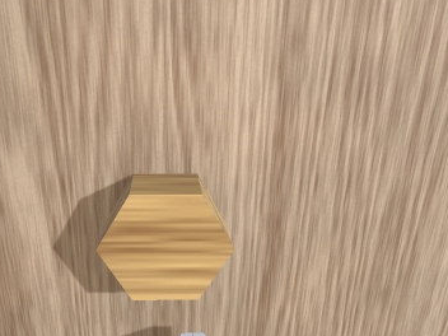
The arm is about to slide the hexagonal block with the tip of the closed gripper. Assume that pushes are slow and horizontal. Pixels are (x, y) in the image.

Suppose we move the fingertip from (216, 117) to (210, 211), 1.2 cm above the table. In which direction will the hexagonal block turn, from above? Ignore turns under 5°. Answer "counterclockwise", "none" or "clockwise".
clockwise
